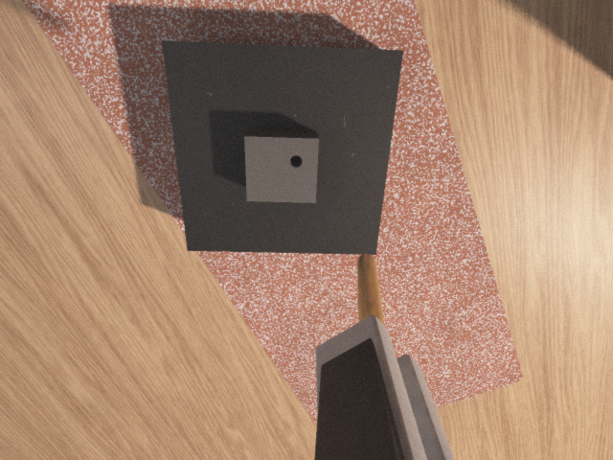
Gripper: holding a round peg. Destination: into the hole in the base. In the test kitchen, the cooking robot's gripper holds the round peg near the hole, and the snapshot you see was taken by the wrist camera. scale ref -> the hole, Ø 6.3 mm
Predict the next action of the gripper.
Tilt the round peg's tail end 7° right and 5° away from the camera, pivoting on its tip. Move the round peg 2.10 cm left and 1.62 cm towards the camera. Then guide it straight in.
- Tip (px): (366, 262)
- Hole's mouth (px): (295, 161)
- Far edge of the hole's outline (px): (297, 167)
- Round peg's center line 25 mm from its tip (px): (369, 304)
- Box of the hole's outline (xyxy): [290, 155, 301, 167]
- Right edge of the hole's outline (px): (301, 160)
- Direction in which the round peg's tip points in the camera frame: [0.12, -0.35, 0.93]
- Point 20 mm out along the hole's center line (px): (295, 171)

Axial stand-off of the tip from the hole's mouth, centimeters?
Hard to tell when looking along the axis: about 7.60 to 9.60 cm. A side view would help.
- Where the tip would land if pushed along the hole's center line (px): (338, 182)
